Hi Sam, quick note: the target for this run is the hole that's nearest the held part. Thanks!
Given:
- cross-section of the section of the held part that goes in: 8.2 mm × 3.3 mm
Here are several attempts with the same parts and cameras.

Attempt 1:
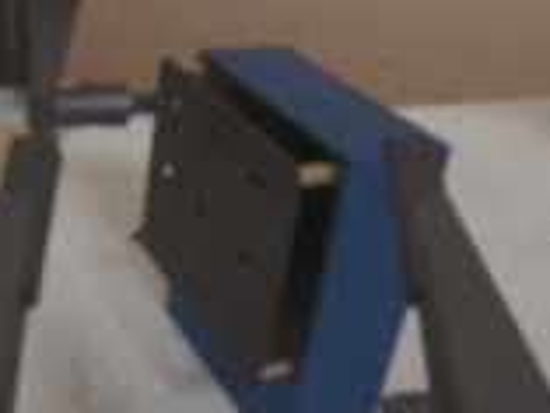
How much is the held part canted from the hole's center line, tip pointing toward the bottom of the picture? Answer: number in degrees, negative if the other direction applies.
0
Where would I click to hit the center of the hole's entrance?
(173, 103)

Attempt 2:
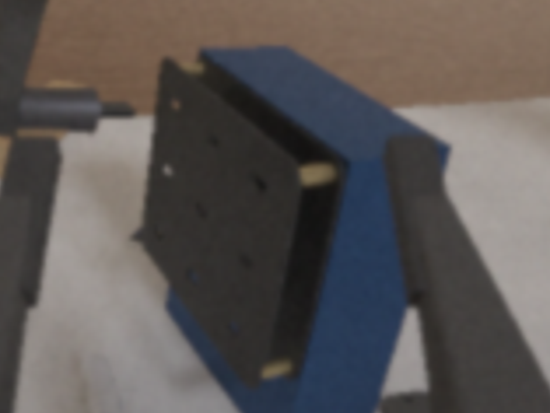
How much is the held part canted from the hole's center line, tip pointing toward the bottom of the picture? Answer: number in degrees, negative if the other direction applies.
3
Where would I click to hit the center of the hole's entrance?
(173, 103)

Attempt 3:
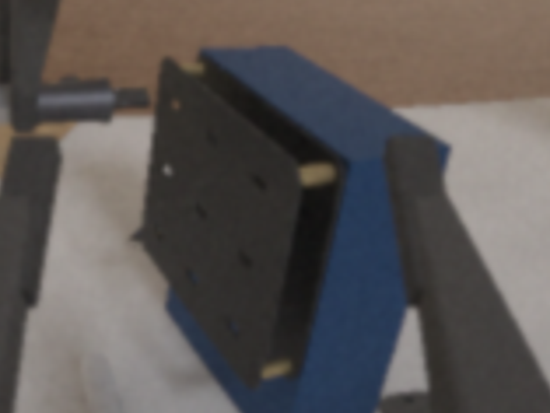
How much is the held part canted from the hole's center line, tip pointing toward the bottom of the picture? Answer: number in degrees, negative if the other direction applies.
-1
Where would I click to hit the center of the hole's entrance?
(173, 103)

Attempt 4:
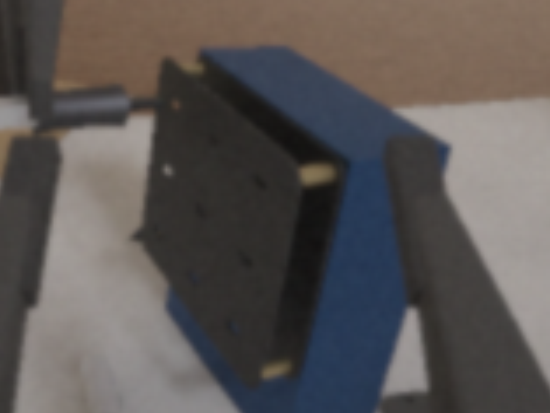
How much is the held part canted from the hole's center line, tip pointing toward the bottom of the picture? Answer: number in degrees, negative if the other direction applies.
-2
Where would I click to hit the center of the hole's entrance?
(173, 103)
